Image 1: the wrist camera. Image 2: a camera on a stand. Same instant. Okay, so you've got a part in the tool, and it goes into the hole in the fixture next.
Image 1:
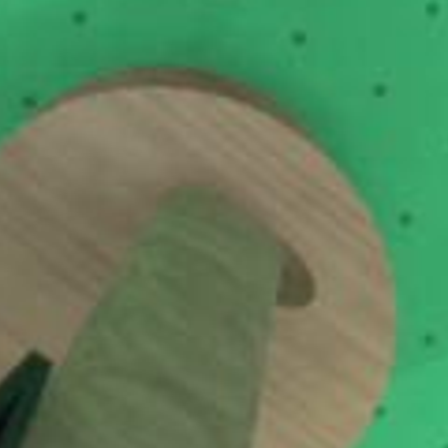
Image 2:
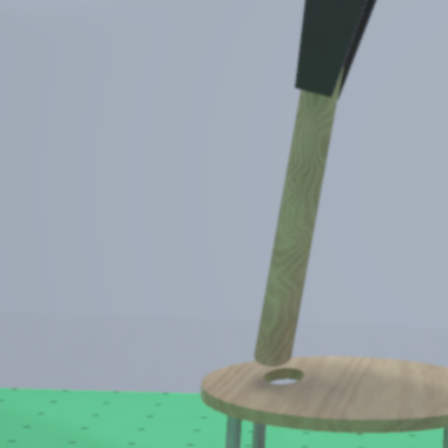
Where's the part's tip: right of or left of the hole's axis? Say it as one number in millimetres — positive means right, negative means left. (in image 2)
-4
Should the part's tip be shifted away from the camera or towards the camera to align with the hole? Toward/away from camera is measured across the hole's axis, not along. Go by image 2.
Away
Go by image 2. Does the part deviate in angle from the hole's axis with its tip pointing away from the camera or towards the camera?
Away
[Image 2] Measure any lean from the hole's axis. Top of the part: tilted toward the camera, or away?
Toward
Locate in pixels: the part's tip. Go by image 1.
(223, 231)
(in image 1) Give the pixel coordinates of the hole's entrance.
(258, 262)
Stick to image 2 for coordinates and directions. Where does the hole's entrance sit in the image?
(284, 375)
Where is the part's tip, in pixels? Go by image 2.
(273, 355)
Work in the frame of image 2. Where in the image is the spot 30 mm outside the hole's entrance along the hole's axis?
(288, 293)
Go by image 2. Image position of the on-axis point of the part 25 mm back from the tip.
(285, 287)
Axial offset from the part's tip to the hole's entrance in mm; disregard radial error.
10 mm
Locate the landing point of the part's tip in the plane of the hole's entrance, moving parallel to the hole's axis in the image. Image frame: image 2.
(271, 382)
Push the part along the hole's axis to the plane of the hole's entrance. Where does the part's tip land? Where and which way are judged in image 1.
(221, 219)
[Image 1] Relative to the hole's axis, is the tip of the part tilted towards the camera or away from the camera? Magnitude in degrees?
2° towards
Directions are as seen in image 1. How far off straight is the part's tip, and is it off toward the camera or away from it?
2°, toward the camera
